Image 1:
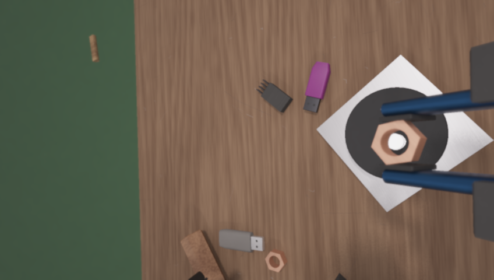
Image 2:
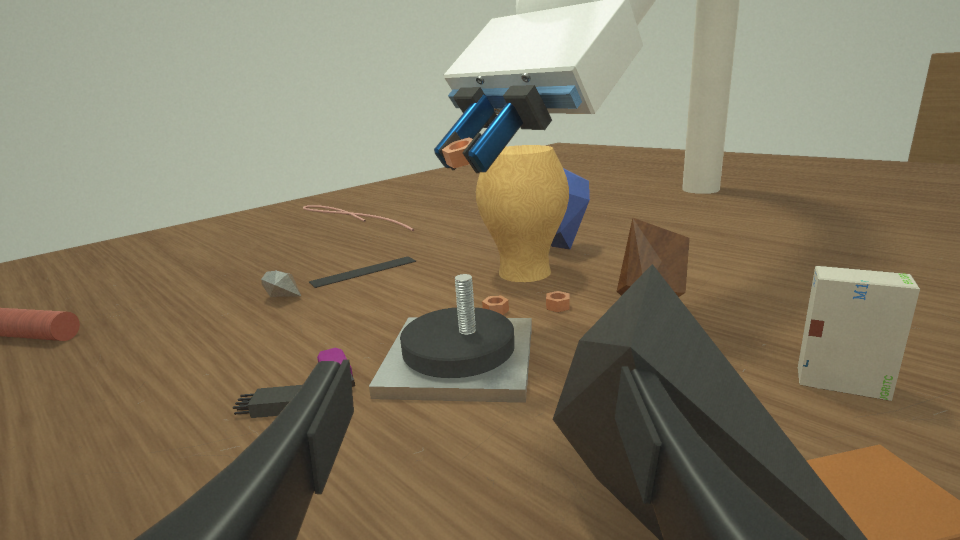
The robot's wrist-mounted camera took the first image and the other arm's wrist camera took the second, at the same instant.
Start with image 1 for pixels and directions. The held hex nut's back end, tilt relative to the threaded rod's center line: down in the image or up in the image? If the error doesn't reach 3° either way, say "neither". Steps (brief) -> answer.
Leading end at [402, 142]
10 mm back along its center line: [392, 142]
If it were straight, that would be at [401, 143]
The difference has a component of 0.6 px up in the image
At about 2.61 px/mm, that's 0.6 / 2.61 = 0.2 mm
Its back end leans asin(0.2 / 10) = 1° that way, so its leading end points down in the image
Answer: neither
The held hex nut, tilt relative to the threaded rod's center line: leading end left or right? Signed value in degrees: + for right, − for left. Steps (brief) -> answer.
Leading end at [402, 142]
10 mm back along its center line: [392, 142]
If it were straight, that would be at [401, 143]
The difference has a component of 8.7 px left
At about 2.91 px/mm, that's 8.7 / 2.91 = 3.0 mm
Its back end leans asin(3.0 / 10) = 17° that way, so its leading end points right
Answer: 17
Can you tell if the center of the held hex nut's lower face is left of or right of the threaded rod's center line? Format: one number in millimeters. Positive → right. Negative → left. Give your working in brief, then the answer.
Leading end at [402, 142], threaded rod at [395, 141]
Gap along the axis ≈ 63.2 mm
Pushed straight on, it lands at [406, 142]
Its miss has a component of 11.0 px right
Scale that way ≈ 1.88 px/mm
Offset = 11.0 / 1.88 = 5.9 mm
Answer: 5.9
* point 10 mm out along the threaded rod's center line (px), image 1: [394, 141]
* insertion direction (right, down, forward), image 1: [0.49, 0.01, 0.87]
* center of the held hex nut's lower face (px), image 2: [464, 160]
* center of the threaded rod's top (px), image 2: [463, 277]
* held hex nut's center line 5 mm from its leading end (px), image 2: [460, 151]
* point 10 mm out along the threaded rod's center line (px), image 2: [462, 260]
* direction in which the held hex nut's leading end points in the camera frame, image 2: [0.29, 0.81, 0.50]
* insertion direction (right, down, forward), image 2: [0.06, 0.93, 0.35]
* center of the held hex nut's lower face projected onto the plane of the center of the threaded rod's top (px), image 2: [472, 274]
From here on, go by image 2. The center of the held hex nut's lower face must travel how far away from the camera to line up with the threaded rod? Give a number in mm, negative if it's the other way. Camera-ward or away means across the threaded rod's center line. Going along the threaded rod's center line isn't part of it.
-3.2
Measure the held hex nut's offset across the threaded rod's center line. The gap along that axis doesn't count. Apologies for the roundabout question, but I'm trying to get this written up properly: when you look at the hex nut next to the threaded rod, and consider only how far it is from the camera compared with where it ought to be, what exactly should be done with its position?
Move it closer to the camera
